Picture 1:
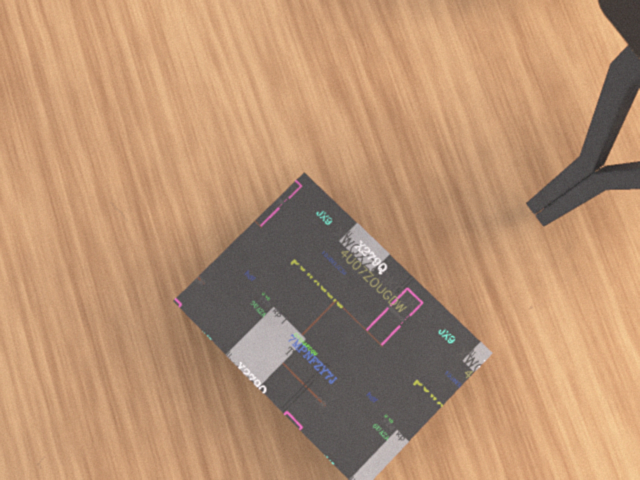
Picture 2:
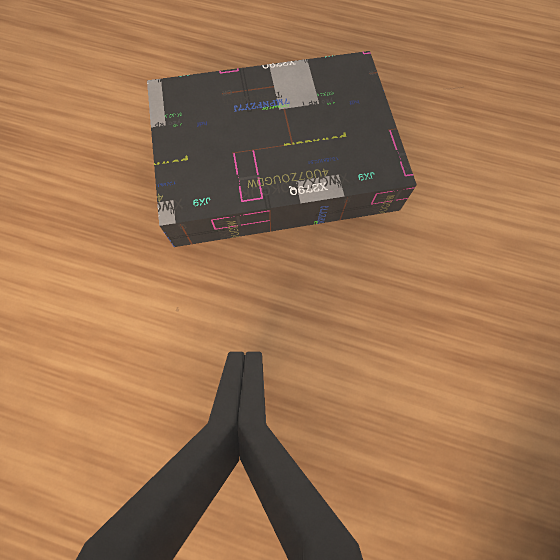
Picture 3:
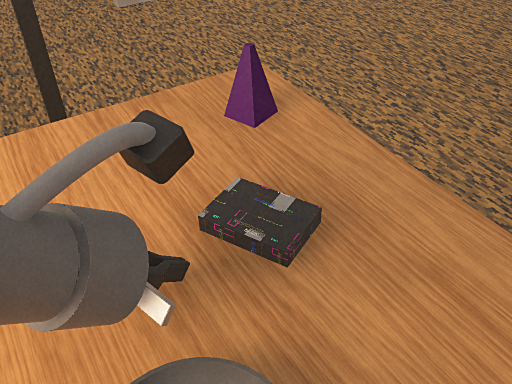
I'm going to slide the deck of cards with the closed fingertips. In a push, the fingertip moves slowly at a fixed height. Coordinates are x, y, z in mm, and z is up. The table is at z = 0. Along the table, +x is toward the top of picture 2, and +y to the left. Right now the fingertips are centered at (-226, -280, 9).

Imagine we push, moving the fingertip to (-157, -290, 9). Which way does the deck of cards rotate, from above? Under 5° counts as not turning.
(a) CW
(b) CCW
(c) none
c

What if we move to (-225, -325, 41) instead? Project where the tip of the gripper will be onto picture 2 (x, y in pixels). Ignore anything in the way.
(428, 359)
